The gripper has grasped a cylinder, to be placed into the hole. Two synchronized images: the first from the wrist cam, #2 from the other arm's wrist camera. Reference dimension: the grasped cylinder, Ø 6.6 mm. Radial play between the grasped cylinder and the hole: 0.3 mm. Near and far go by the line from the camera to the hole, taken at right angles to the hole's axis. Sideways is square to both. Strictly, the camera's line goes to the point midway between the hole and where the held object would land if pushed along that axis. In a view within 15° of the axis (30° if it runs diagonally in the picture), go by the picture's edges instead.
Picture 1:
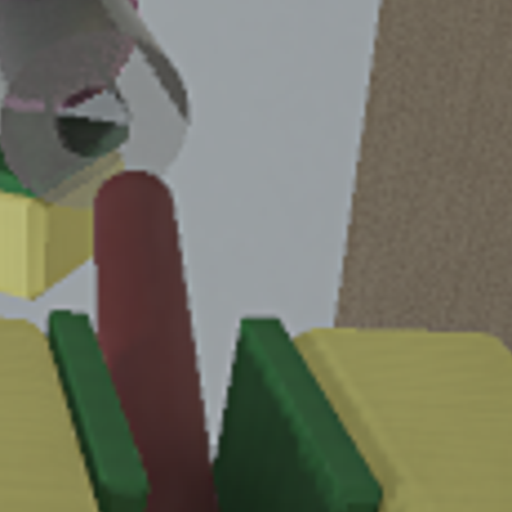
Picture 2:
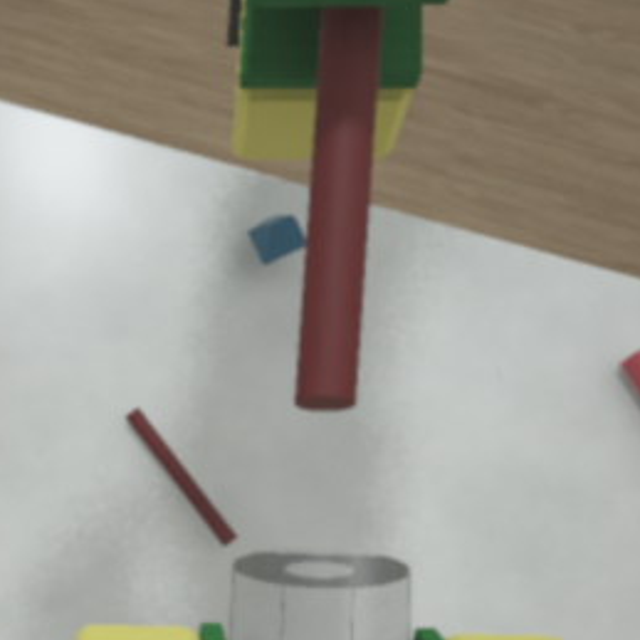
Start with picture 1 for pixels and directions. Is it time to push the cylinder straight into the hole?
No. Swing the cylinder's tail end 8.5 deg right and 4.9 deg to the far side, pivoting on its tip. Then slide it straight in.
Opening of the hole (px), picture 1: (93, 122)
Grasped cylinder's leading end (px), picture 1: (133, 206)
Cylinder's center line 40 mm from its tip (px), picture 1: (158, 496)
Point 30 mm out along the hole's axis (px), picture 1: (165, 270)
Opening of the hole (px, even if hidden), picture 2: (318, 570)
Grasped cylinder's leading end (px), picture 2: (324, 404)
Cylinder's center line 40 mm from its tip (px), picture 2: (349, 50)
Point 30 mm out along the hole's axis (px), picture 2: (328, 312)
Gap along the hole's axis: 18.8 mm
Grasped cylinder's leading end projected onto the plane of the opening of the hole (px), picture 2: (318, 570)
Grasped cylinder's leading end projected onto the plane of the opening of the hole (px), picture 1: (92, 122)
